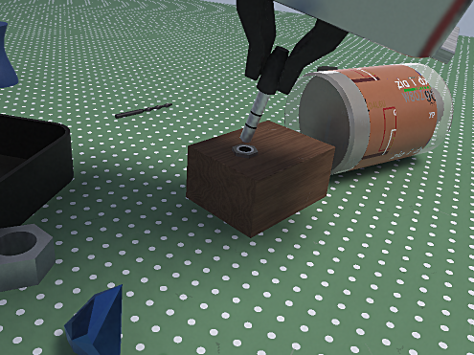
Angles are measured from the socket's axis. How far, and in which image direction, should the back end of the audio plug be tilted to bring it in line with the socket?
15.3° to the left

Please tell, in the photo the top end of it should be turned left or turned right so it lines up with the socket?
left

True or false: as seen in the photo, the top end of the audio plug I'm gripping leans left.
False

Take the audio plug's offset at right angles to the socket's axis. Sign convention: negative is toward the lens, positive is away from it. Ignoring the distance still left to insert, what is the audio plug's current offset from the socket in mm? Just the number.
2.2

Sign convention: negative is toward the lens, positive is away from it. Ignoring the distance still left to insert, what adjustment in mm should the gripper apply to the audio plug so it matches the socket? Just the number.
-2.2

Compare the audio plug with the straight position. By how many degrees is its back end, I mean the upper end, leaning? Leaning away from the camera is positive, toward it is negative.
-2.4°
